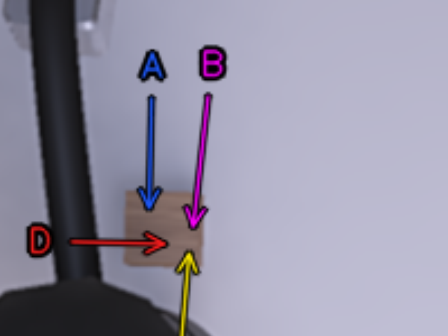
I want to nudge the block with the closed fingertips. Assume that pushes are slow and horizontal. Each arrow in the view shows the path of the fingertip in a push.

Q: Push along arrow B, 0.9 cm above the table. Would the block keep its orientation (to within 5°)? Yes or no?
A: No
